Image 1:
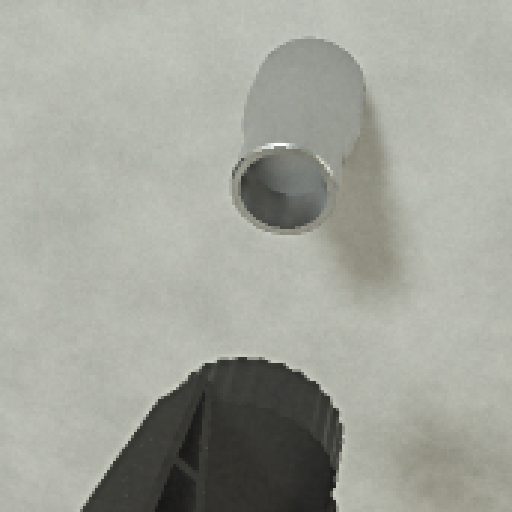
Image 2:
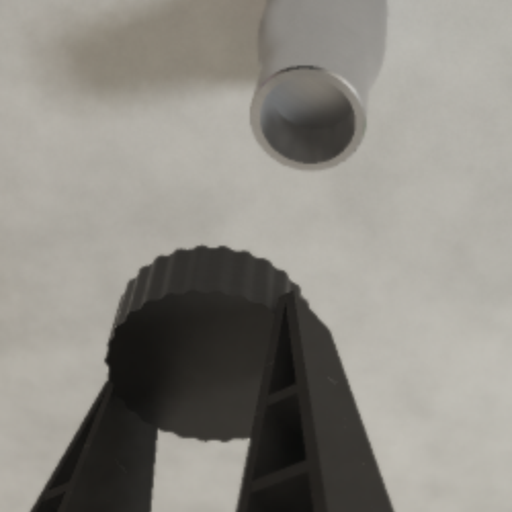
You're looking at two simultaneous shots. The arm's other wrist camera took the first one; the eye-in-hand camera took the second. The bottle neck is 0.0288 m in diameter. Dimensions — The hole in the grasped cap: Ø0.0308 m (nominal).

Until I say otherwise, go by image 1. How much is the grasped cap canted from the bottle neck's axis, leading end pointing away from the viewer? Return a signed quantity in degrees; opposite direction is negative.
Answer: 4
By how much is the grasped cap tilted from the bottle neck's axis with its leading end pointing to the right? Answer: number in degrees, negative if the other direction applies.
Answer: 4
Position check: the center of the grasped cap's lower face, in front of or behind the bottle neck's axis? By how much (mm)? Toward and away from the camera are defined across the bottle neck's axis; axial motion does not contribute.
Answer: behind, 9.5 mm
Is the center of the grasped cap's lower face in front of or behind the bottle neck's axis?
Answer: behind
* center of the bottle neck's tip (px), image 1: (283, 192)
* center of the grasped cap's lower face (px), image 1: (256, 425)
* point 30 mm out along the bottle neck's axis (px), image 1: (267, 259)
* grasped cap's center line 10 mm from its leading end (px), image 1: (247, 461)
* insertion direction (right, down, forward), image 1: [0.05, -0.74, 0.67]
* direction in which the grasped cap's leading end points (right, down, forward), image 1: [0.09, -0.68, 0.72]
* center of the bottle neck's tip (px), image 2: (307, 122)
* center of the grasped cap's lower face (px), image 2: (216, 325)
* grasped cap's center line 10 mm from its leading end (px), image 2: (211, 361)
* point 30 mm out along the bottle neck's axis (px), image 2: (295, 189)
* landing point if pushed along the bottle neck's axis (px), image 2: (265, 129)
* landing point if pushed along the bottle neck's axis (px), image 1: (296, 225)
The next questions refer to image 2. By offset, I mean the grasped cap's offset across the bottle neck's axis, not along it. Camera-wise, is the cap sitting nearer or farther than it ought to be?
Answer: farther
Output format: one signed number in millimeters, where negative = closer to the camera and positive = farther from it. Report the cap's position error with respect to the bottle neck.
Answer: 4.9
